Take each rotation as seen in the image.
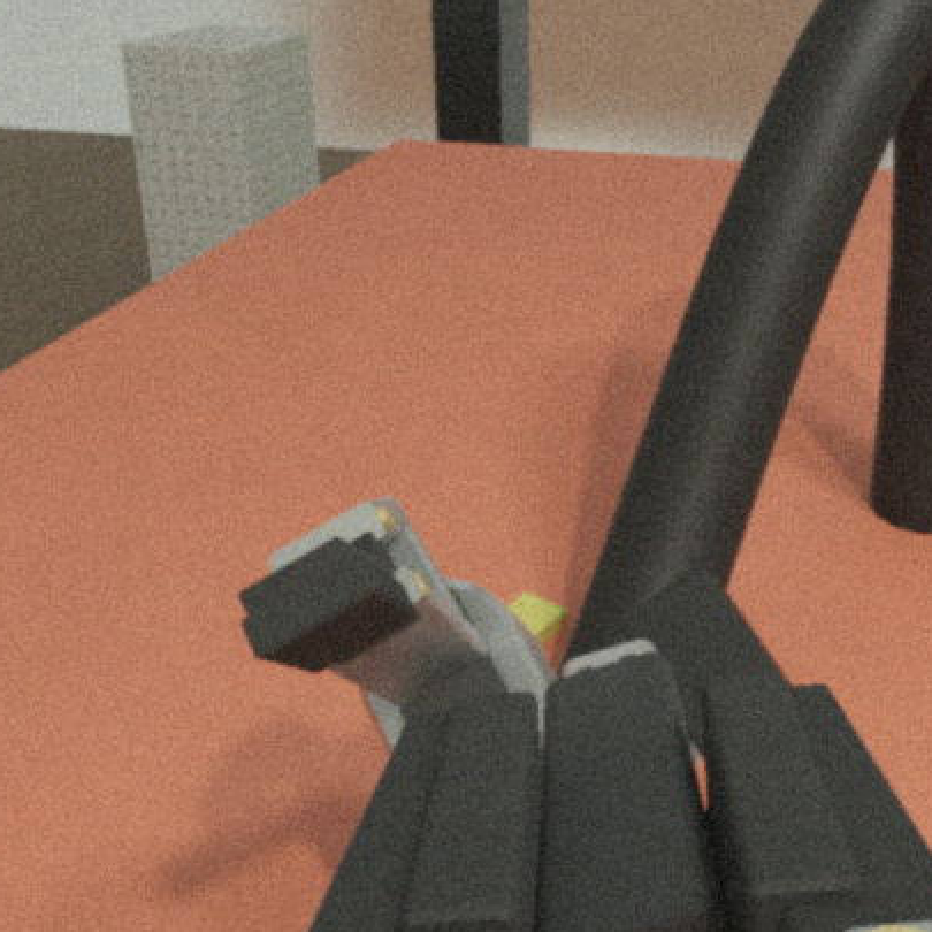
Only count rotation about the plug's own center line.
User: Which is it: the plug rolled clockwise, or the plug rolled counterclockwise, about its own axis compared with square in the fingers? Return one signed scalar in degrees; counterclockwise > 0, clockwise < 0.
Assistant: 13

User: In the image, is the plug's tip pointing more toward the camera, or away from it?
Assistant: Away
